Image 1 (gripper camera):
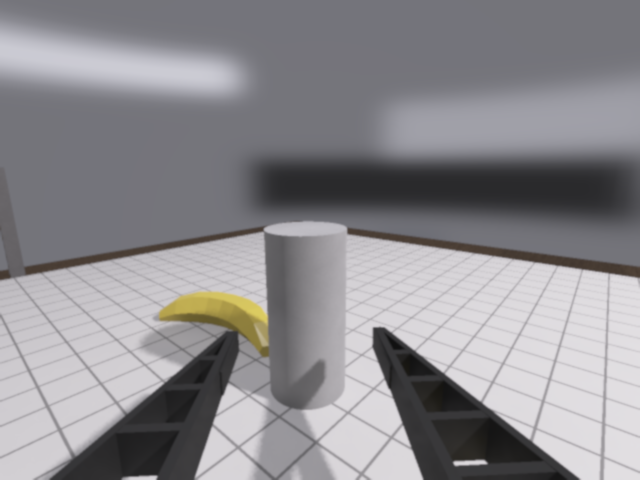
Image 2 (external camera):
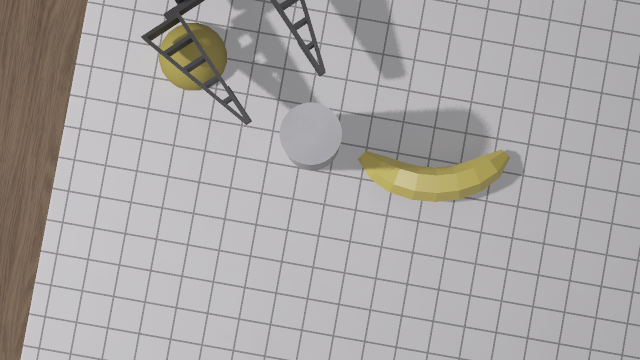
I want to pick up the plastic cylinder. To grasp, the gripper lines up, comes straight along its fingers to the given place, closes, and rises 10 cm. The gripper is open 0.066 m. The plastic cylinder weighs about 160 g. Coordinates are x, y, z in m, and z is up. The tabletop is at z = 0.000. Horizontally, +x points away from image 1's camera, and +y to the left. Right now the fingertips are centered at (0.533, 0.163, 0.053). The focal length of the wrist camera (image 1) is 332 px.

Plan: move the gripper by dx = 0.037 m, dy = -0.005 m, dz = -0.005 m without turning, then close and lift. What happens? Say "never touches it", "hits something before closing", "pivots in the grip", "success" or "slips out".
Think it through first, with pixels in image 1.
Open fingertips: (261, 316) and (370, 313)
Their height above the table: 0.048 m
Way in: clear.
The fingers overlap it by 0.022 m from their tips.
Width at the pads: 0.046 m
Once gripped, the pads press on it about 5° from head-on.
Weight: about 160 g
Center of mass: (306, 310)
The pads can hold that.
Answer: success

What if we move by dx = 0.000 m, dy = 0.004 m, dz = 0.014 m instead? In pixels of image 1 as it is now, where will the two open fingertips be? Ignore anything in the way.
(227, 313) and (364, 310)

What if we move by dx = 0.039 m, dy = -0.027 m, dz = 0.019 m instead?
(299, 277) and (408, 275)

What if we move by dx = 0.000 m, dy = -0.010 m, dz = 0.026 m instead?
(257, 290) and (395, 287)

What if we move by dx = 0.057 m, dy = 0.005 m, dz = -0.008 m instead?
(253, 307) and (352, 305)
